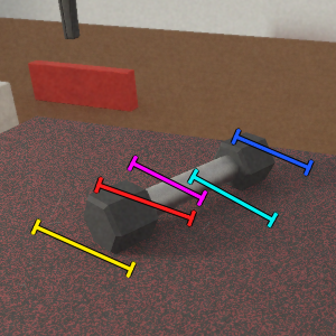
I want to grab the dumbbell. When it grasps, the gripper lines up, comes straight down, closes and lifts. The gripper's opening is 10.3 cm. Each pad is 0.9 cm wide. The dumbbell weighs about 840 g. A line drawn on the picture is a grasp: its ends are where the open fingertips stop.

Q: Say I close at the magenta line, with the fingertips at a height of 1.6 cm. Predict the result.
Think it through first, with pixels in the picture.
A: Open fingertips: [132, 163] and [202, 198]
Way in: clear.
The fingers overlap it by 1.8 cm from their tips.
Width at the pads: 2.3 cm
Once gripped, the pads press on it head-on.
Weight: about 840 g
Center of mass: [188, 185], 0.1 cm horizontally from the middle of where it's gripped
The pads can hold that.
Answer: It's held firmly, and lifts cleanly.
